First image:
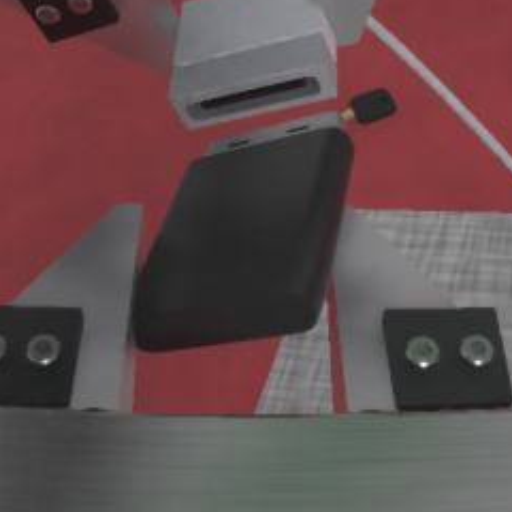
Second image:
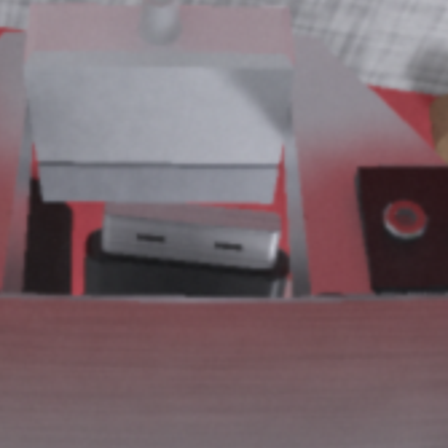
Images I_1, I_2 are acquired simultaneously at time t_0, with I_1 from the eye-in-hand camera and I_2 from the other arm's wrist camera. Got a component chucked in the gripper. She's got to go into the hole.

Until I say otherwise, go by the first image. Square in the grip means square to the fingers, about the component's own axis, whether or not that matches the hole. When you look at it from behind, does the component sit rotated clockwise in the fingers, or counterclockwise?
counterclockwise
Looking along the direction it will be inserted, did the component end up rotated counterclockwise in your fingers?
Yes
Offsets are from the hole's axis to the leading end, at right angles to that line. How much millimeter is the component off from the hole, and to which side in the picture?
5 mm to the right
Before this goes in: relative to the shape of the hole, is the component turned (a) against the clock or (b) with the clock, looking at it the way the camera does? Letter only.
a
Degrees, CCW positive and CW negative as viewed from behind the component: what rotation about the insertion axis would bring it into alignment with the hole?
-5°
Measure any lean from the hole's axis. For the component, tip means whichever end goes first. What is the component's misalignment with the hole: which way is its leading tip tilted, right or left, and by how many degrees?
Right, 10 degrees
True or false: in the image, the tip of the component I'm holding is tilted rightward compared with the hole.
True
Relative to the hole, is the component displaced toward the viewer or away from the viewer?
Toward the viewer
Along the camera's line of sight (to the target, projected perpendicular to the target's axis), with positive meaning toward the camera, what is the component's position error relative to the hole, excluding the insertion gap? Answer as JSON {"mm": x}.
{"mm": 2}
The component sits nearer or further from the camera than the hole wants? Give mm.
Nearer, 2 mm.
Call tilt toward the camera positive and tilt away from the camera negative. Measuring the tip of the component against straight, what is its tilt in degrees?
-14°
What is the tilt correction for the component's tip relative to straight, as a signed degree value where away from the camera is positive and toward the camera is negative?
-14°
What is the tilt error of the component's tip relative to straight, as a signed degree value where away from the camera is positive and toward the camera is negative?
+14°
